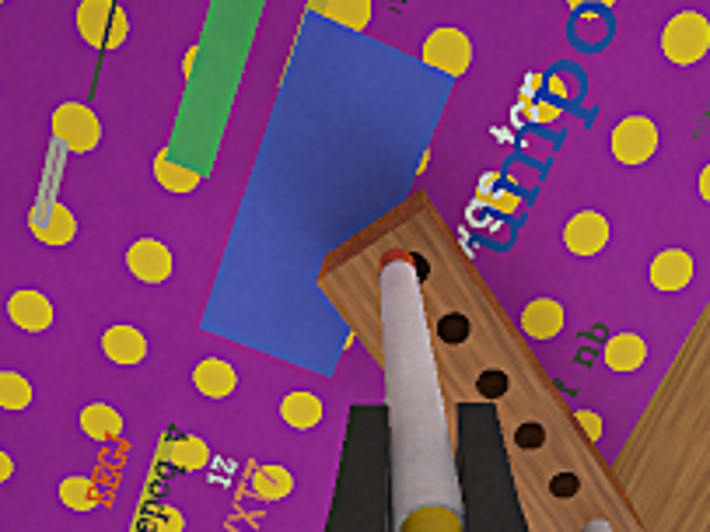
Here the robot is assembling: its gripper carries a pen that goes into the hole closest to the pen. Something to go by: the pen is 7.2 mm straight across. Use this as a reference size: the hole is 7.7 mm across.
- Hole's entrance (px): [412, 269]
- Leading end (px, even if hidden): [396, 263]
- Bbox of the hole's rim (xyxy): [394, 252, 429, 286]
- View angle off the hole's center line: 16°
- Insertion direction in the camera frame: [-0.02, -0.41, 0.91]
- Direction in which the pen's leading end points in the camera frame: [-0.07, -0.40, 0.91]
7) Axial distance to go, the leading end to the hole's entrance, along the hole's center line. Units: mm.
Unclear from this far: about 2 to 21 mm. A closer look would settle it.
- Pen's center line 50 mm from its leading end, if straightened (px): [392, 355]
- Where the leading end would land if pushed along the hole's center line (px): [397, 252]
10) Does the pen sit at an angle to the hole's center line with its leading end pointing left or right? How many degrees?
Left, 3°
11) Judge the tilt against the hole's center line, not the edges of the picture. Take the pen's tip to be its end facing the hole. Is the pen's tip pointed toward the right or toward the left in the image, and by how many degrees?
Toward the left, 3°
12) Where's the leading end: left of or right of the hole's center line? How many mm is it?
Left, 3.3 mm
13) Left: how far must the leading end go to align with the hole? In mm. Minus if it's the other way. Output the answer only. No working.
-3.3
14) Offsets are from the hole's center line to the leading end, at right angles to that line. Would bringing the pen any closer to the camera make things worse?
Yes
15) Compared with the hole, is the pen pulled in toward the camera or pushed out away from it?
Pulled in
